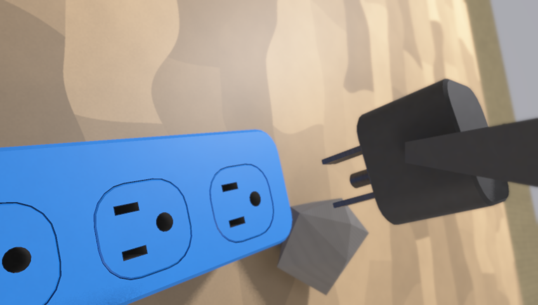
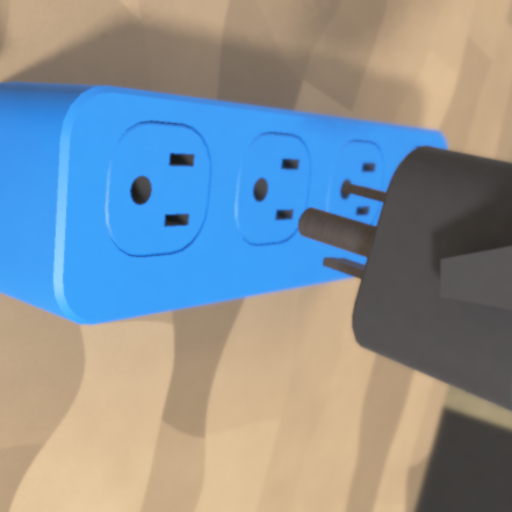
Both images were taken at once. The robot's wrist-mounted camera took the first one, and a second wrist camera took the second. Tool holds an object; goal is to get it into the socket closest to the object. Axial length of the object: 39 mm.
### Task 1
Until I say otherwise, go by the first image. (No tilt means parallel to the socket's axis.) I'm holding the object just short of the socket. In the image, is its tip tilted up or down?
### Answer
Down

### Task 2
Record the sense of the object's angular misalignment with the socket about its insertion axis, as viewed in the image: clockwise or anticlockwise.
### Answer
clockwise

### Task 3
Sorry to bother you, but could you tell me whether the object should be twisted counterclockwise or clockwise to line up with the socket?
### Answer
Counterclockwise

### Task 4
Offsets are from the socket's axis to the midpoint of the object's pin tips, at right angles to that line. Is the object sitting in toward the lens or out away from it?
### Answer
out

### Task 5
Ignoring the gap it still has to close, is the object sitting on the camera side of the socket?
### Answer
No

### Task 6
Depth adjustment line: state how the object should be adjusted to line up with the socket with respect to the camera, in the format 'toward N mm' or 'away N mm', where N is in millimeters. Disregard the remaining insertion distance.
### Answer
toward 3.3 mm
